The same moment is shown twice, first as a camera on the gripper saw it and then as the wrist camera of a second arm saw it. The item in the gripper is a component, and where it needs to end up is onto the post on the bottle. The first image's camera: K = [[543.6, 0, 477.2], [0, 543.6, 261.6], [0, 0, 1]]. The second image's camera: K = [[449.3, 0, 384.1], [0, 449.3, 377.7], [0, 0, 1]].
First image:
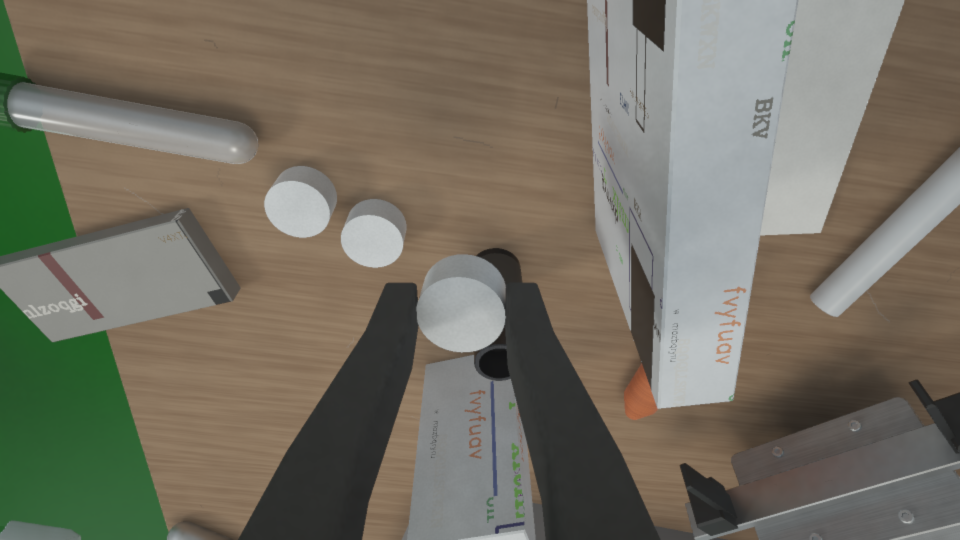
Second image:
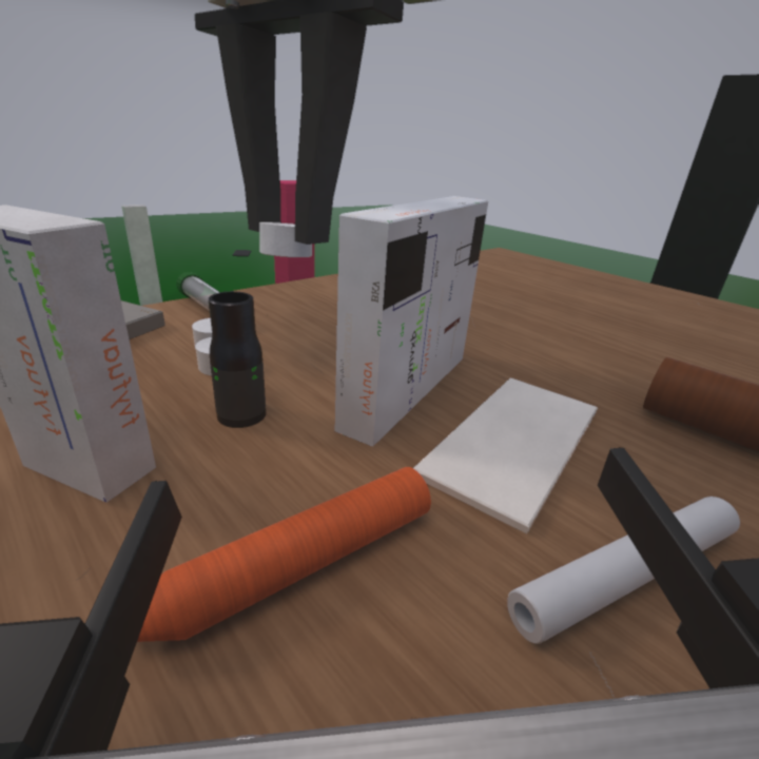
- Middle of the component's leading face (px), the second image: (286, 254)

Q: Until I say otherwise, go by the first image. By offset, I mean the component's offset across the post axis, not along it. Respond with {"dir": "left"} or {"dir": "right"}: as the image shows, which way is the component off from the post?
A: {"dir": "left"}

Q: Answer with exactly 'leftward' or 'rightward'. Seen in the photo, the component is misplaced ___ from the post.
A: leftward
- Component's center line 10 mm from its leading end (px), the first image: (461, 310)
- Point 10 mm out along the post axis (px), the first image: (500, 386)
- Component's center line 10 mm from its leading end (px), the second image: (286, 231)
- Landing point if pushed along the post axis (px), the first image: (465, 270)
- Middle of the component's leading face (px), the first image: (464, 290)
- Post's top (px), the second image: (230, 297)
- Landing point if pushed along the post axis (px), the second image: (286, 275)

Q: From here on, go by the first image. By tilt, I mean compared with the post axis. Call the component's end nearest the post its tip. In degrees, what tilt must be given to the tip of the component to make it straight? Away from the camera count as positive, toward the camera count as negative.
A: -7°

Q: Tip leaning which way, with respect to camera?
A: Away from the camera.

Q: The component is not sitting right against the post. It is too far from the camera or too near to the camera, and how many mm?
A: Too near to the camera, by 38.6 mm.

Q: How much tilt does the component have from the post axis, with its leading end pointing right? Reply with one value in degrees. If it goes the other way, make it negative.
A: 4

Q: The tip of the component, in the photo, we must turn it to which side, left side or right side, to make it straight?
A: left
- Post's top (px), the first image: (499, 363)
